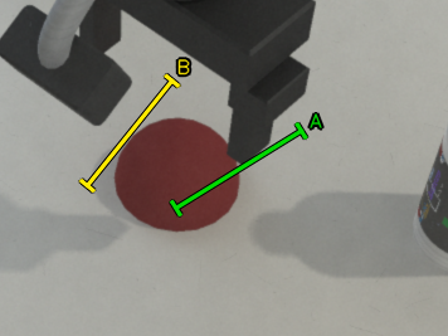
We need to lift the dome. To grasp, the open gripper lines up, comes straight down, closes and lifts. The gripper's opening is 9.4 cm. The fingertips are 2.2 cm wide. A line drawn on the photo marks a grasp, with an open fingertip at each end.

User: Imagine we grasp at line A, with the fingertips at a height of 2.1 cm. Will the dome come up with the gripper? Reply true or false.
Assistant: false
